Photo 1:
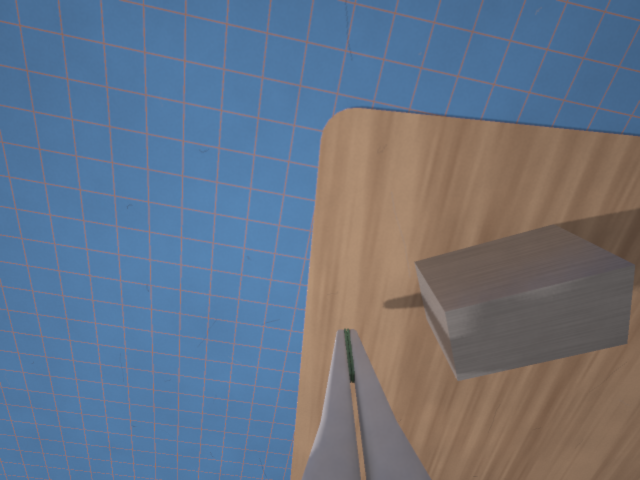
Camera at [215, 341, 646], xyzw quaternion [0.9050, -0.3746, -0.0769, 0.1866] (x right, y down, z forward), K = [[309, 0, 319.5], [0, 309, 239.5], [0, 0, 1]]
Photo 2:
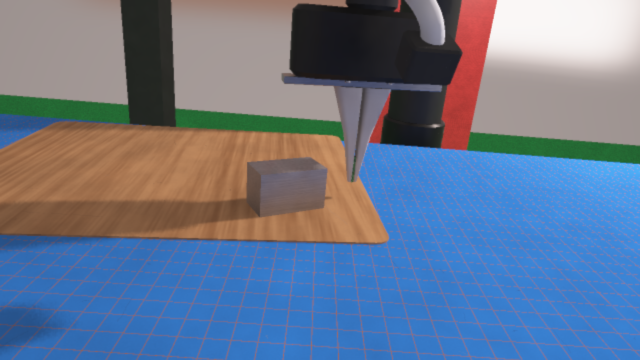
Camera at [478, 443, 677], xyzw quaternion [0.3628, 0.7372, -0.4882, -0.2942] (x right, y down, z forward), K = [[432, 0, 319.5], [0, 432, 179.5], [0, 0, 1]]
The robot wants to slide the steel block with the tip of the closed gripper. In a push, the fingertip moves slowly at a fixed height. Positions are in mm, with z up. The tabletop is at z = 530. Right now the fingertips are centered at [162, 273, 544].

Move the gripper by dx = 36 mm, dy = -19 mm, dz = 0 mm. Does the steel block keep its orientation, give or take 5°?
Yes

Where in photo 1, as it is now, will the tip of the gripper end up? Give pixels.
[445, 308]
